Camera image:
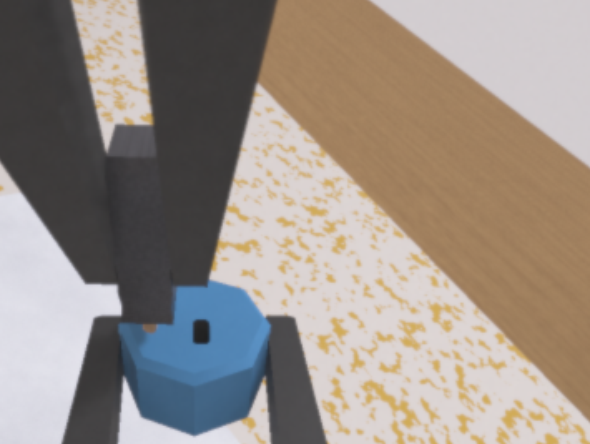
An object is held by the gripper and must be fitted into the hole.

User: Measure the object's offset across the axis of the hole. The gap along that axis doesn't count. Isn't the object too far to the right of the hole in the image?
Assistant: No

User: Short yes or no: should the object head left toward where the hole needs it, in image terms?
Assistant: No

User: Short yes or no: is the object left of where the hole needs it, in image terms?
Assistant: Yes
